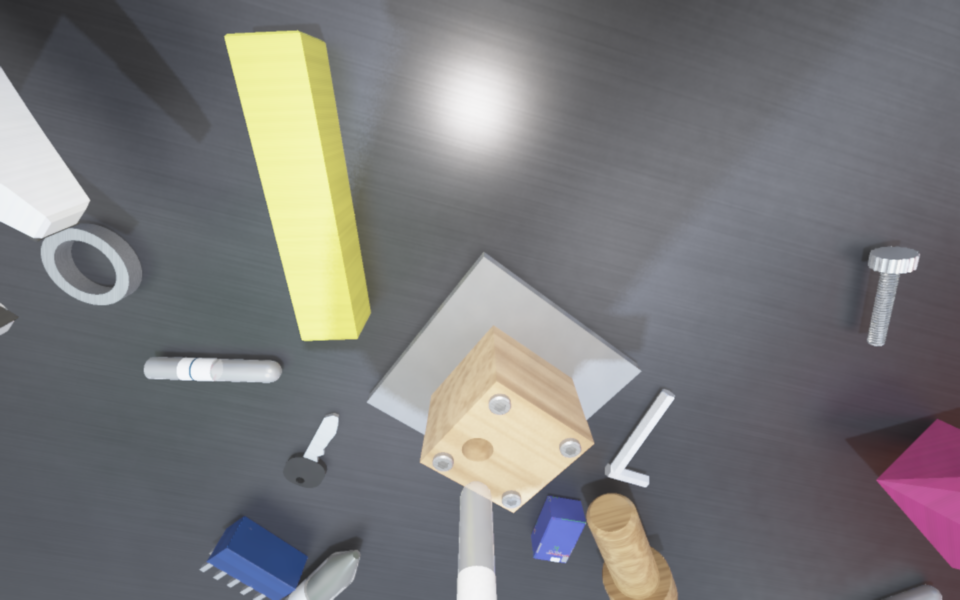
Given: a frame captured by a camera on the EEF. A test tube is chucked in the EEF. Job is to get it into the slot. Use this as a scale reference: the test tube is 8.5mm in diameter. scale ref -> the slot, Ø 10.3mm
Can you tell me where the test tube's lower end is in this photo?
(475,485)
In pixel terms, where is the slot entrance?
(477,450)
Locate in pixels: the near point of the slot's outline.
(477,437)
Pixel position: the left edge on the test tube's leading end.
(469,485)
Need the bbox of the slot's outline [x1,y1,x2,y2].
[461, 437, 493, 461]
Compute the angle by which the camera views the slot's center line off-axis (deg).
45°
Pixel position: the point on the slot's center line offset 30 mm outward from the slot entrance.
(476,537)
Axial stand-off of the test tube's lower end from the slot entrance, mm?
16.7 mm
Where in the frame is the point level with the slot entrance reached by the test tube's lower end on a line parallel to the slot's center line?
(476,442)
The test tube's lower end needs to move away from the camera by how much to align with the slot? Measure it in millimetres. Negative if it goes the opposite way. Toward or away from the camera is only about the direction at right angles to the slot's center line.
3.3
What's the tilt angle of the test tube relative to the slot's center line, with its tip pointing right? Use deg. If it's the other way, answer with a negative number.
-1
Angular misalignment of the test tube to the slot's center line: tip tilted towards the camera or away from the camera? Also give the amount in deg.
Towards, 1°
